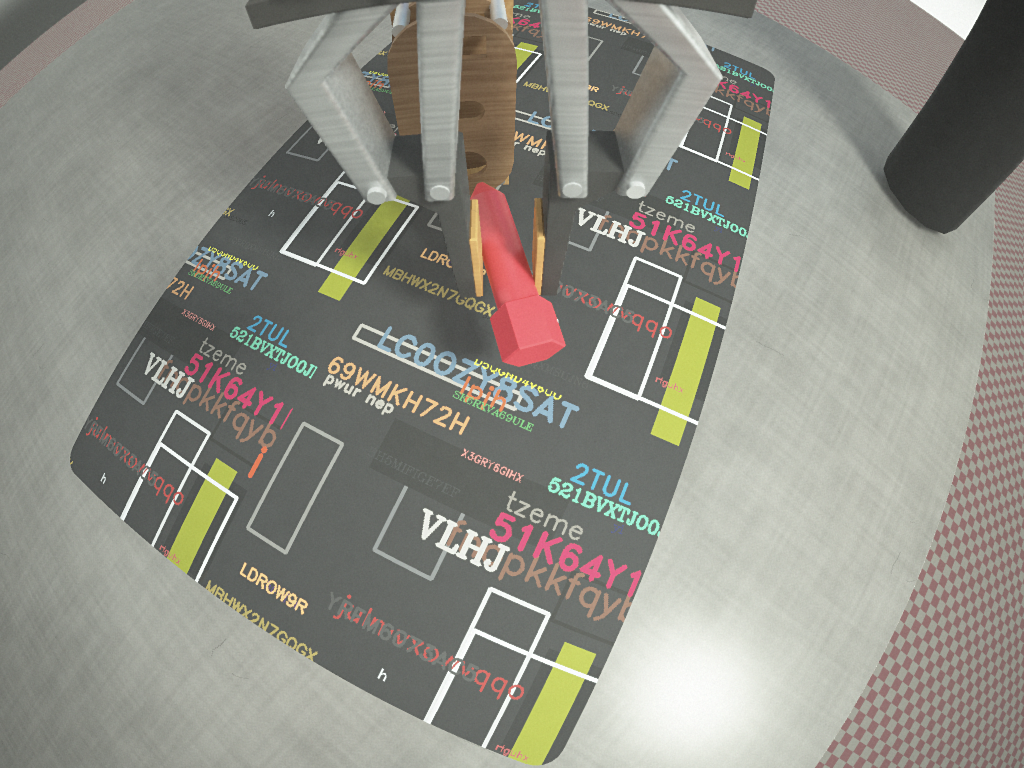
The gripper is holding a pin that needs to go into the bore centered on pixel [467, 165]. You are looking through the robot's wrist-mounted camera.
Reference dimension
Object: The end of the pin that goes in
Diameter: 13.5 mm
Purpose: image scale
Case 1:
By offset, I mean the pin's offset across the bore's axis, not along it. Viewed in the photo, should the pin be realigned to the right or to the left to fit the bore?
Left
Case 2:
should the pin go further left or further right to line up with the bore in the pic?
further left
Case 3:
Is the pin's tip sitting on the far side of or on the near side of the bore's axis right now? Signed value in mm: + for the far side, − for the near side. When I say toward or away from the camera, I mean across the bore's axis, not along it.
-10
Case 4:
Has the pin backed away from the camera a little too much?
No
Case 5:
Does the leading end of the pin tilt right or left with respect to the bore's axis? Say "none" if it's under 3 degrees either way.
left
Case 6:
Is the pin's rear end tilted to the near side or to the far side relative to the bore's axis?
far side
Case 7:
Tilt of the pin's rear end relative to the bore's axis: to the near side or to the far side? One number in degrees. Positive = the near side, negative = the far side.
-6
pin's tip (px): (480, 185)
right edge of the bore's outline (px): (486, 164)
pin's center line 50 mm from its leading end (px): (520, 310)
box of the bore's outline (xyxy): [448, 151, 486, 178]
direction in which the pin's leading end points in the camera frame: [-0.27, -0.93, 0.25]
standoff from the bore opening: 20 mm
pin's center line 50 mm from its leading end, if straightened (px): (488, 307)
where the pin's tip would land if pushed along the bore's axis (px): (478, 146)
